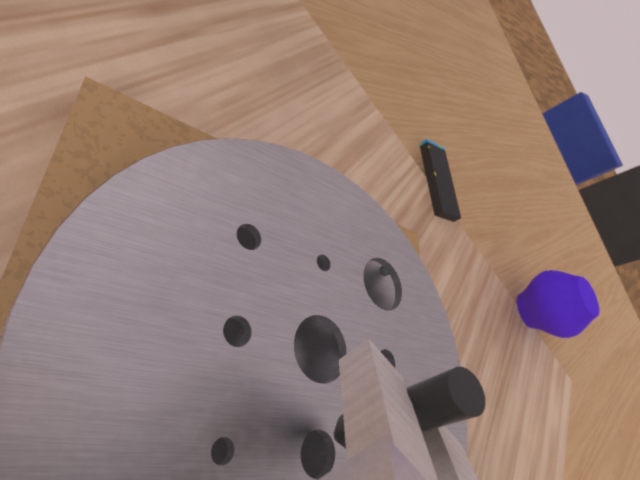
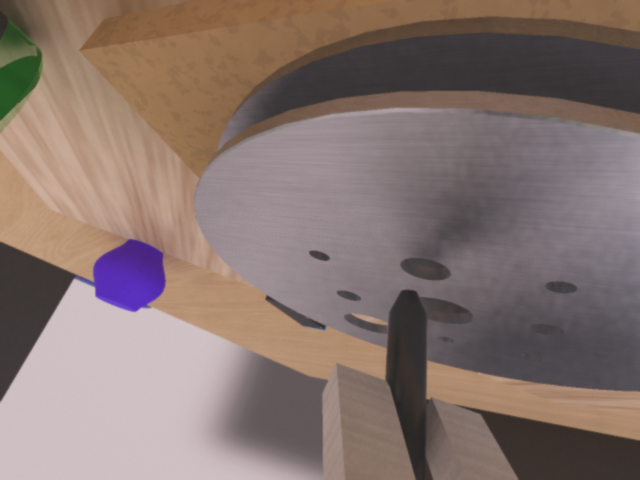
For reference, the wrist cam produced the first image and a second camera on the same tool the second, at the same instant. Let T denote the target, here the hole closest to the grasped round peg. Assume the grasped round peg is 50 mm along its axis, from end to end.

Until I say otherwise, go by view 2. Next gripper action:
Tilt the grasped round peg's back end 10° left and 7° closer to the camera, pivoting on its tip. Shift the grasped round peg 3 mm right and 6 mm closer to the camera. Then guide it straight in.
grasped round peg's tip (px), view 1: (339, 435)
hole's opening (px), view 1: (318, 453)
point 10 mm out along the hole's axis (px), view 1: (341, 454)
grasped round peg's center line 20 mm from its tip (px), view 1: (381, 420)
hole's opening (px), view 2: (424, 269)
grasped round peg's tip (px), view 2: (408, 291)
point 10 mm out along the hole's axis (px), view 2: (417, 306)
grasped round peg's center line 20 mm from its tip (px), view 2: (406, 370)
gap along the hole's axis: 5 mm
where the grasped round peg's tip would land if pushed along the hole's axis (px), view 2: (412, 275)
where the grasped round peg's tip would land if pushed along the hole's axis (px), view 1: (329, 435)

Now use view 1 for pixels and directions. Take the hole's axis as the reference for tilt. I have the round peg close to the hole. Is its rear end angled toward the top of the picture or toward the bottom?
Top

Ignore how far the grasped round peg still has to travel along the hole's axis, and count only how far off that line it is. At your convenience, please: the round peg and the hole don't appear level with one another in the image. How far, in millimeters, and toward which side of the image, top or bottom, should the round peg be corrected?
Toward the bottom, 5 mm
